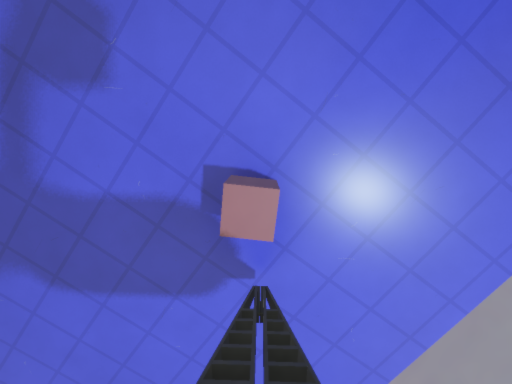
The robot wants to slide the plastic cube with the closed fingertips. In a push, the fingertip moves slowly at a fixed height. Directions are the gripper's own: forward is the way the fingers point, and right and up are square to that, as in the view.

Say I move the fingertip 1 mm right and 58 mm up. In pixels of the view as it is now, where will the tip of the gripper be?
[262, 205]

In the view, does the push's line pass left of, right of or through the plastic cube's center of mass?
Right of it

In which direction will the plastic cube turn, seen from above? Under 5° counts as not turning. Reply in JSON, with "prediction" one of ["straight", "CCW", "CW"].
{"prediction": "CCW"}
